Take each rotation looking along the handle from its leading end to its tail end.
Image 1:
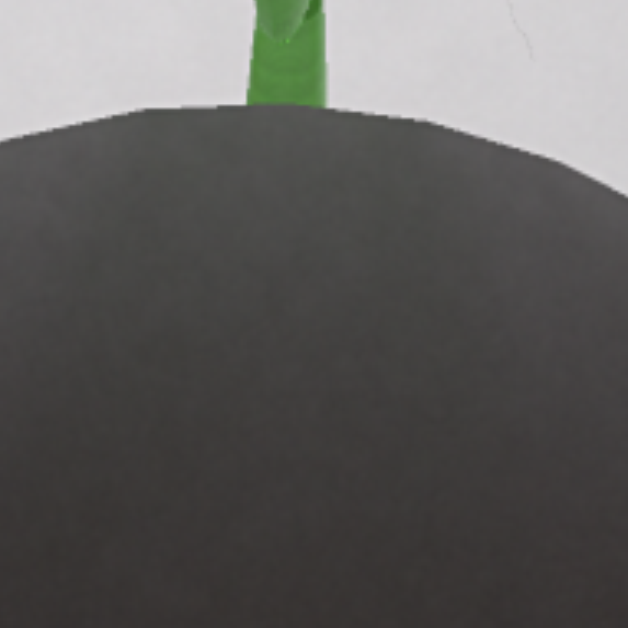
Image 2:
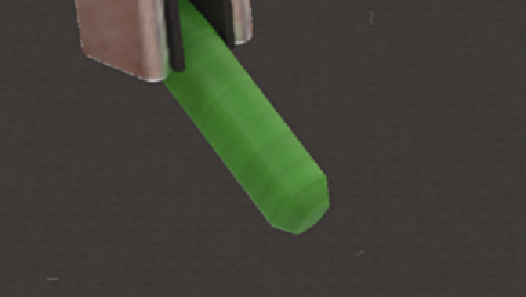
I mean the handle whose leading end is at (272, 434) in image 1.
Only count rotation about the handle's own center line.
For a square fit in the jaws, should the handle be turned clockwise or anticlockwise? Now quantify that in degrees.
5.1° clockwise
